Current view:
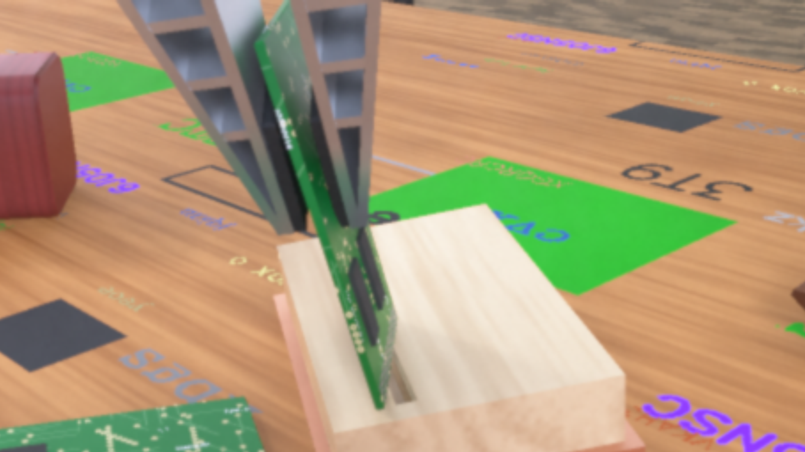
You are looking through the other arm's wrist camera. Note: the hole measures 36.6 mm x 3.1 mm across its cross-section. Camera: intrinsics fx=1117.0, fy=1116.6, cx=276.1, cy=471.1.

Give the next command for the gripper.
Tilt the held piece's back end 9 deg to the right, pivoting on its tip. Turn it 15 deg anticlockwise, as seen from its back end. Move the held piece 3.3 mm further from the camera. Then guide it straight in.
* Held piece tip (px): (387, 361)
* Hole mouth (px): (384, 355)
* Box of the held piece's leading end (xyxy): [376, 318, 398, 411]
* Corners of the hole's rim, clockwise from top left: (359, 316), (374, 313), (413, 399), (396, 403)
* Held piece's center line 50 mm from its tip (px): (304, 100)
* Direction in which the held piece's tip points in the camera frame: [0.32, 0.81, 0.50]
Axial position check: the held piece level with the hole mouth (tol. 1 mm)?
Yes
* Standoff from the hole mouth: 0.3 mm
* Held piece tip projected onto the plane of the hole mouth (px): (388, 363)
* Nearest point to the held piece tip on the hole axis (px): (384, 353)
